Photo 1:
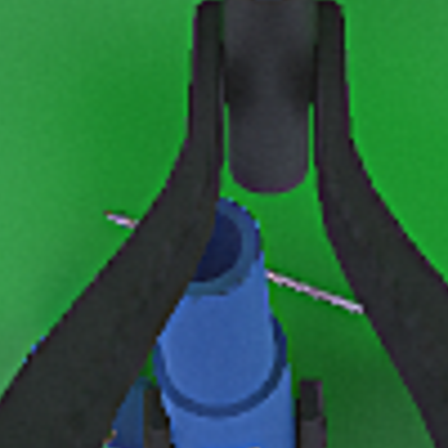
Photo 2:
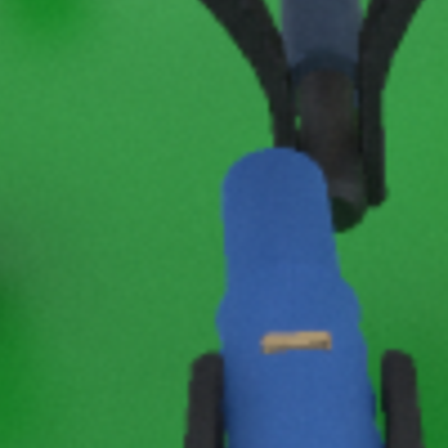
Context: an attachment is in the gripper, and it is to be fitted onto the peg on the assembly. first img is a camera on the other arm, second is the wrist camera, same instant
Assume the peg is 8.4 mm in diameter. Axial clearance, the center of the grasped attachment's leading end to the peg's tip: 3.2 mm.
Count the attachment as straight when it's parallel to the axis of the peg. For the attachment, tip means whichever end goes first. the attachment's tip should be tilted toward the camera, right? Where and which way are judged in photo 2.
no
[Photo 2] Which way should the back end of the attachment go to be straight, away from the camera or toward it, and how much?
Toward the camera, 2 degrees.
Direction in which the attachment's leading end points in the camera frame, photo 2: [-0.09, -0.71, 0.69]
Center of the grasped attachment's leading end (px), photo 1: [199, 244]
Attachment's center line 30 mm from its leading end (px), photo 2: [294, 372]
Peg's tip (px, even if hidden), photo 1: [268, 171]
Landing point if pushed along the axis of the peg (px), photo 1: [198, 225]
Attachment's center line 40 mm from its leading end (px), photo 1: [233, 424]
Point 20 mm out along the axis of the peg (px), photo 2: [341, 322]
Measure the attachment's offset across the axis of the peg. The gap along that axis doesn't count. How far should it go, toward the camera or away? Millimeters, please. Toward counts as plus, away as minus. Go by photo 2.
-6 mm
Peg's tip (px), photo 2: [334, 214]
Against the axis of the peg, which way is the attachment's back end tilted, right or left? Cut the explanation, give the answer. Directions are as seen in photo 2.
Right
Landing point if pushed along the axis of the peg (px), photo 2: [273, 174]
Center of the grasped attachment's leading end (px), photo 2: [273, 189]
